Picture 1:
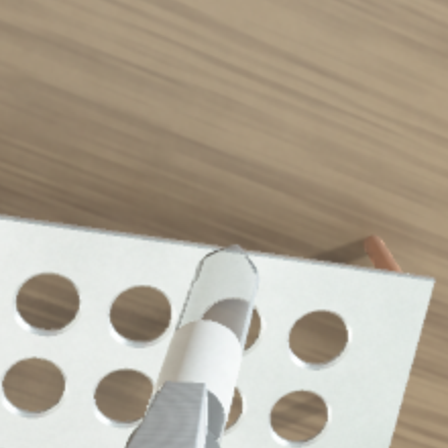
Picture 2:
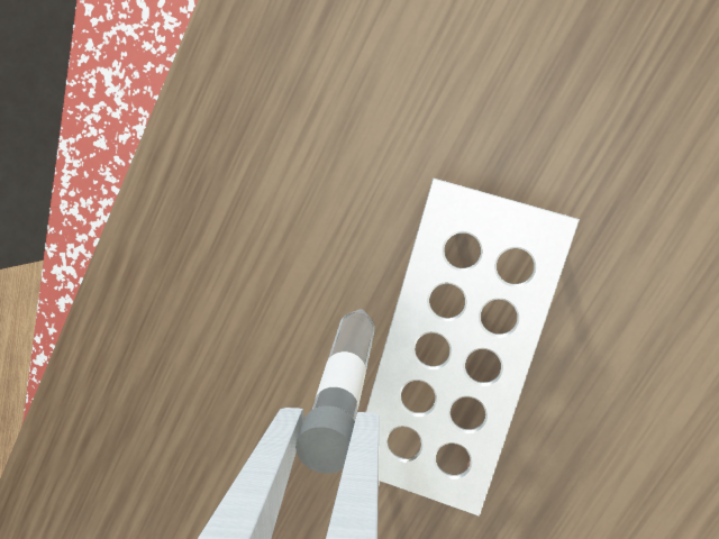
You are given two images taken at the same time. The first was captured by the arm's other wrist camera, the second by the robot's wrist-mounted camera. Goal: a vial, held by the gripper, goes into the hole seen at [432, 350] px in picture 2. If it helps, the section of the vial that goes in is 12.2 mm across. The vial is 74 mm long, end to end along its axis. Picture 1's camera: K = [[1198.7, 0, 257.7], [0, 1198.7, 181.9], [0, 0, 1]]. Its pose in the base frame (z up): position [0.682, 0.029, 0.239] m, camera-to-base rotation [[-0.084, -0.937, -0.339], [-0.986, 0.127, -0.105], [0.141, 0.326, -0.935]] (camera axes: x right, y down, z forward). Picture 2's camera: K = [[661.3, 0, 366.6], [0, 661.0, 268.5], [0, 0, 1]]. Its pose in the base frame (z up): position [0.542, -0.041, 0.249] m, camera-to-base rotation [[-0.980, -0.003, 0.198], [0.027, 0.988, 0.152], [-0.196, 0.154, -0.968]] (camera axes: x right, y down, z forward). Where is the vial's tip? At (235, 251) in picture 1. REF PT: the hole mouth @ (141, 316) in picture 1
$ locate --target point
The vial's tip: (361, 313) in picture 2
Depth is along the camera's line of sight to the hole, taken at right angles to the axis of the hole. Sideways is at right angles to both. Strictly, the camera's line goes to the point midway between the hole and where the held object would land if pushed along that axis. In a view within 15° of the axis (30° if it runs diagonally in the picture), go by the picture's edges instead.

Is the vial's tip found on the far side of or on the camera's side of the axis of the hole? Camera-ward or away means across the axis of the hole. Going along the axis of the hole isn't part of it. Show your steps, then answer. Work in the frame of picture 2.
Picture 2: tip at (361, 313), hole at (432, 350)
Picture 1: tip at (235, 251), hole at (141, 316)
Let g be the gap along the axis, d the offset away from picture 2's camera, and s the offset to the right in picture 2
s ≈ -29.7 mm
In picture 2 it looks -3.5 mm out along the axis: 0.29 g + 0.94 d + 0.19 s = -3.5
In picture 1 it looks -10.4 mm out along the axis: 0.43 g - 0.46 d + 0.78 s = -10.4
Solving: g = 24.2 mm, d = -5.2 mm
=> camera's side
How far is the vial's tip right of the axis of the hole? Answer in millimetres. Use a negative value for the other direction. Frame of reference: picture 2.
-29.7
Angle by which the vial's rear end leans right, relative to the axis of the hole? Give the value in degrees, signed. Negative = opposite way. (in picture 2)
11
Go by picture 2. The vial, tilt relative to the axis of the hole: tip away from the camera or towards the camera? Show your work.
If it were straight, the vial would be seen about 17° from end-on
It's seen about 29° from end-on
Its rear end leans 29 - 17 = 12° away from the camera, so its tip points towards the camera
=> towards
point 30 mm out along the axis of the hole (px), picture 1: (148, 382)
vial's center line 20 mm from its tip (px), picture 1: (220, 302)
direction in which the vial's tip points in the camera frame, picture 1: [0.12, -0.41, 0.91]
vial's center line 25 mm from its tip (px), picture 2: (351, 349)
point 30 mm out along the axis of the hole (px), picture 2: (423, 374)
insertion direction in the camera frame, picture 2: [0.20, -0.15, 0.97]
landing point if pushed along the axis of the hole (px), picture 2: (373, 299)
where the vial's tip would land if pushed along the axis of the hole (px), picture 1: (221, 208)
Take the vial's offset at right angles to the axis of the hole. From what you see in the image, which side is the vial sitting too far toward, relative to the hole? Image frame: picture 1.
The right
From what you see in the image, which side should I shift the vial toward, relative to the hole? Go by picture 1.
The left
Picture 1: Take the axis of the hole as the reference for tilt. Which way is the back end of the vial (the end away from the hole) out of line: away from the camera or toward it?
Away from the camera
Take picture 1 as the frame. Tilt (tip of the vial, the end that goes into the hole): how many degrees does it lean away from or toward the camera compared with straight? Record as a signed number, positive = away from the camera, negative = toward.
-3°
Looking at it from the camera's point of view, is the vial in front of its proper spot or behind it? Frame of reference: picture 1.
front
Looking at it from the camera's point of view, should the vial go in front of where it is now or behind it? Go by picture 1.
behind
